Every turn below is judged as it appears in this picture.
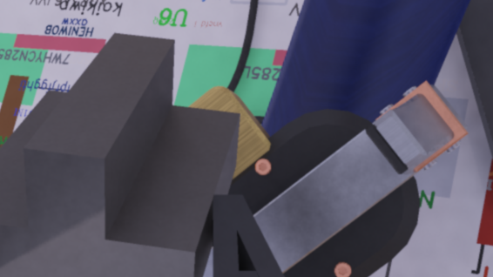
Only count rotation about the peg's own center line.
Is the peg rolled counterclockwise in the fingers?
No
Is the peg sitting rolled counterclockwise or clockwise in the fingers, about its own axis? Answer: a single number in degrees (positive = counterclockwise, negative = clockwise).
-3.3
